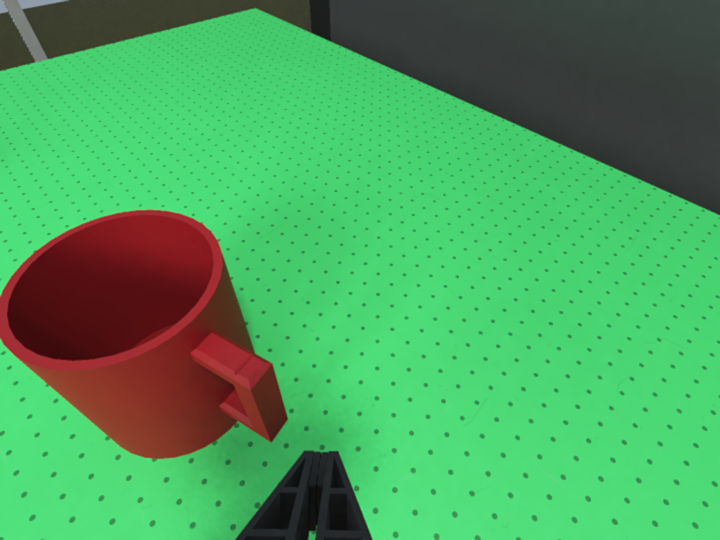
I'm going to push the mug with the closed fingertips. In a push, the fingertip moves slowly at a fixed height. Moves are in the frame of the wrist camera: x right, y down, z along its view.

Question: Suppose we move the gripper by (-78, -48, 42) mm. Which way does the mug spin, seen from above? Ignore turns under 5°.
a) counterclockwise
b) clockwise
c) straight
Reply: c

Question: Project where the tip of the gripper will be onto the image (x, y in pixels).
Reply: (132, 297)
